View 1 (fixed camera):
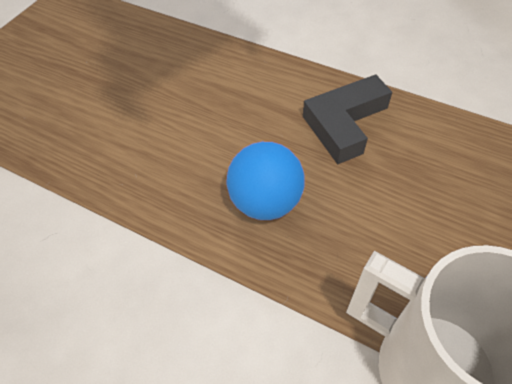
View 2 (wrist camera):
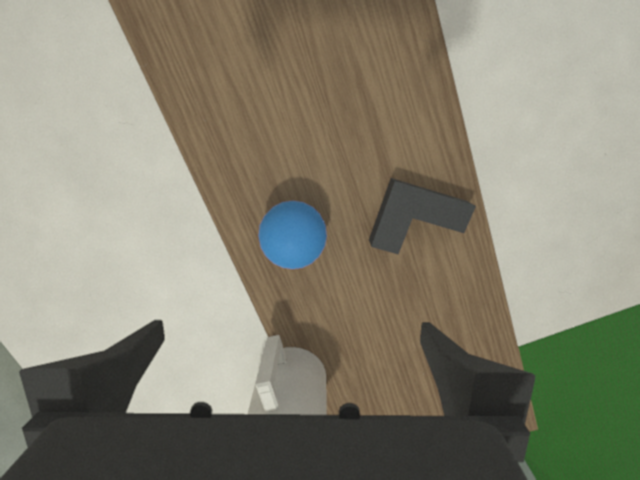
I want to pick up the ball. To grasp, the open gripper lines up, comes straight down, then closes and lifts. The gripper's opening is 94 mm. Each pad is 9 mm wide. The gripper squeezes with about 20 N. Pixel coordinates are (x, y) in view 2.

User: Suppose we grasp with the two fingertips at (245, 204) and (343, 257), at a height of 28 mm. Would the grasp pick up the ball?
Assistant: Yes
